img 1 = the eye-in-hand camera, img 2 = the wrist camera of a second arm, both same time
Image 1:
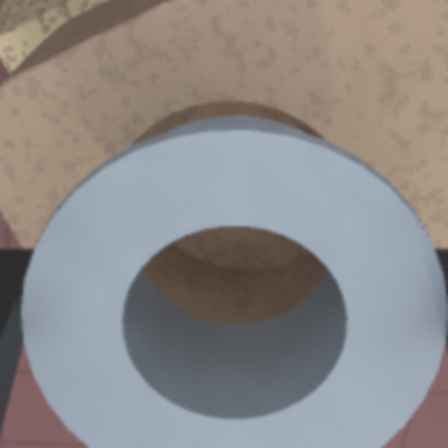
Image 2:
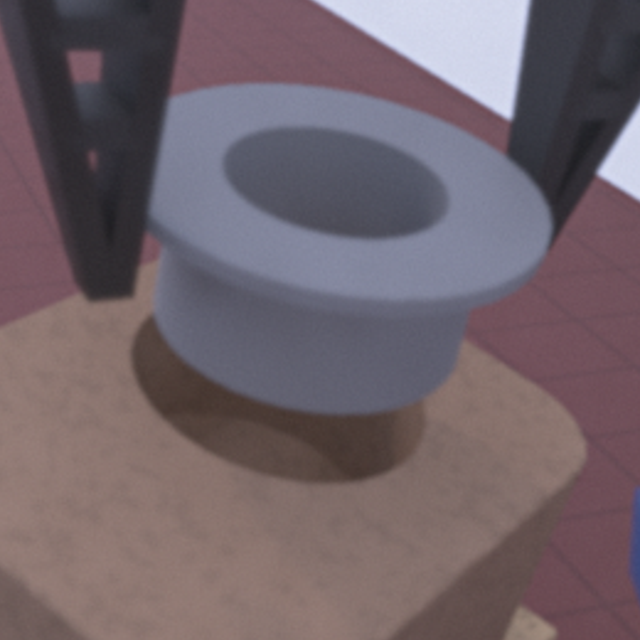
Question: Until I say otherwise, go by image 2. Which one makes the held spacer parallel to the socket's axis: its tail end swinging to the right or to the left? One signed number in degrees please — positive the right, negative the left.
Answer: 6
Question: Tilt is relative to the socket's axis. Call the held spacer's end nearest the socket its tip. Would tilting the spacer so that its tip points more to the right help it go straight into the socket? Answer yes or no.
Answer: no
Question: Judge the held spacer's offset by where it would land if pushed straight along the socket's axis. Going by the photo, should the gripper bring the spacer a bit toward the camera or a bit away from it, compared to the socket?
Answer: A bit away from the camera, 2.9 mm.
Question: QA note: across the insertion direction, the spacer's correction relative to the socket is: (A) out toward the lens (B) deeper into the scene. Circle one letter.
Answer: B
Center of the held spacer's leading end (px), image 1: (234, 241)
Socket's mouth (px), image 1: (233, 222)
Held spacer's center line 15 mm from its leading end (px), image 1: (234, 308)
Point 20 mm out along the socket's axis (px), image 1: (219, 295)
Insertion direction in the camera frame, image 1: [0.08, -0.25, 0.97]
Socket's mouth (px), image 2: (280, 380)
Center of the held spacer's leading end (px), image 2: (307, 319)
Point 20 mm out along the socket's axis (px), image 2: (326, 241)
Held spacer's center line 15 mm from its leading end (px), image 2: (331, 206)
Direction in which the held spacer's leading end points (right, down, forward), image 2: [-0.17, 0.87, 0.45]
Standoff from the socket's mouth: 11.1 mm
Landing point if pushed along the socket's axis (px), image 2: (281, 395)
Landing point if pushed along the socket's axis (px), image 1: (241, 204)
